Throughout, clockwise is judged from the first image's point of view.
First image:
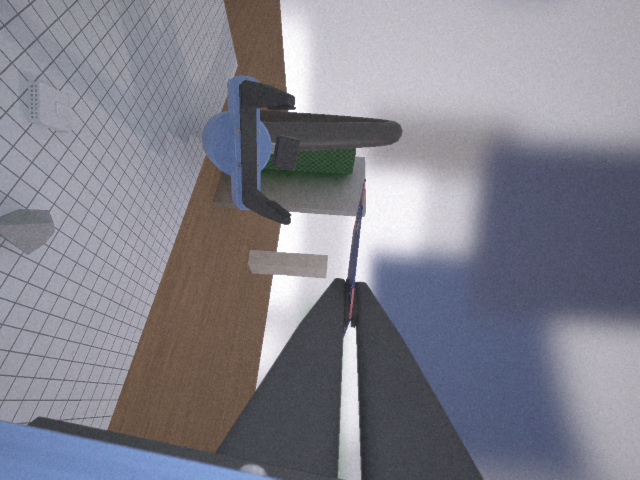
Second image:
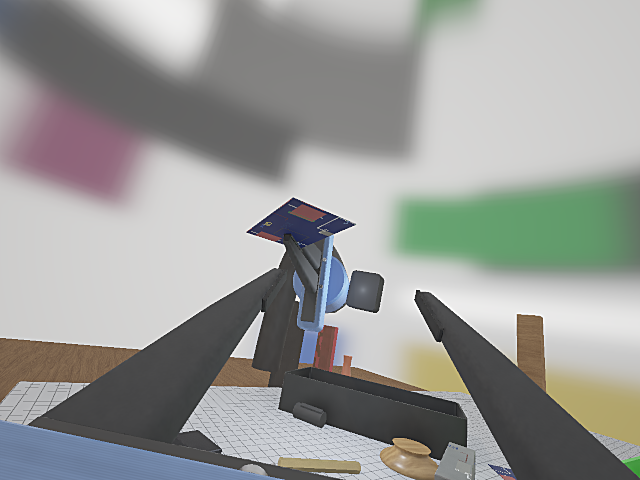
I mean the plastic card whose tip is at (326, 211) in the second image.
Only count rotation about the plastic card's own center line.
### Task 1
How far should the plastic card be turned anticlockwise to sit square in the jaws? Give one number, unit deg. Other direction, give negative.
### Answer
1
